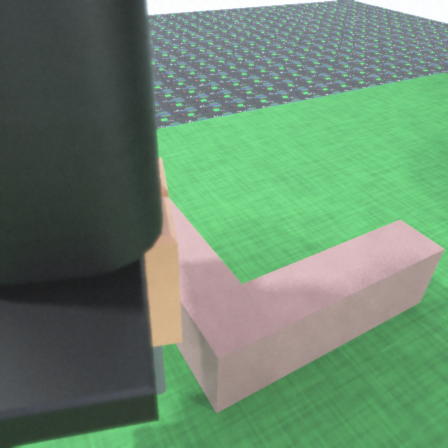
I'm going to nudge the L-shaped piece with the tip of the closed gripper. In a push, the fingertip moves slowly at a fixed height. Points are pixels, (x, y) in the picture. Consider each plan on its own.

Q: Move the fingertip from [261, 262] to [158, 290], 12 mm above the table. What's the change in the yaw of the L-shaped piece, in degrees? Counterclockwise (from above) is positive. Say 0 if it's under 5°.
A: 14

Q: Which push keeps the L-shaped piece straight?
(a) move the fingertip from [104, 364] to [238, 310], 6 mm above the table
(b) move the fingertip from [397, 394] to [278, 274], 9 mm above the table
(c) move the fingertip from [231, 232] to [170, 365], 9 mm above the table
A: (a)

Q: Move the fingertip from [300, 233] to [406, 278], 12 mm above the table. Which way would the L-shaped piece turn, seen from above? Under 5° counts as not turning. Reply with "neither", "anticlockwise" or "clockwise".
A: clockwise
